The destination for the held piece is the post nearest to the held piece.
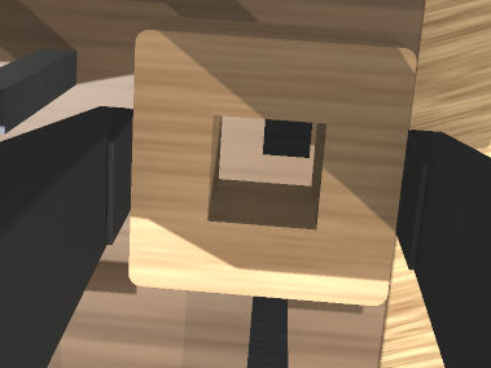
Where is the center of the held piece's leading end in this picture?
(268, 137)
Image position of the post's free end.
(287, 133)
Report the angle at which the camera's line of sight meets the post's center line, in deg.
15.1°
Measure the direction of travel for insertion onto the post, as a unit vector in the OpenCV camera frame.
[0.05, -0.24, 0.97]
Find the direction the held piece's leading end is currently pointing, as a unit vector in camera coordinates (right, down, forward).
[0.05, -0.24, 0.97]
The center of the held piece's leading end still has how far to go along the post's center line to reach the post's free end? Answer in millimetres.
7 mm
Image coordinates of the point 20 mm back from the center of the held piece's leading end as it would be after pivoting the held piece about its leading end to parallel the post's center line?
(265, 171)
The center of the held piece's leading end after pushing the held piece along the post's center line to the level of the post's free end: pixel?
(269, 128)
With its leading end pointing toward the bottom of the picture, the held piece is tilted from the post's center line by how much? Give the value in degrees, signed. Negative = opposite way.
0.2
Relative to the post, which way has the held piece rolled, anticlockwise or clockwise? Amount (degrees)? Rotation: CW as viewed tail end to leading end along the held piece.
0.0°
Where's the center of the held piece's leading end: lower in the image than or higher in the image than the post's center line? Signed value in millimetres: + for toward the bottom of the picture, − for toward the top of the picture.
-1
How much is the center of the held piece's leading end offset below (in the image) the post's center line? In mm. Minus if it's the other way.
-1
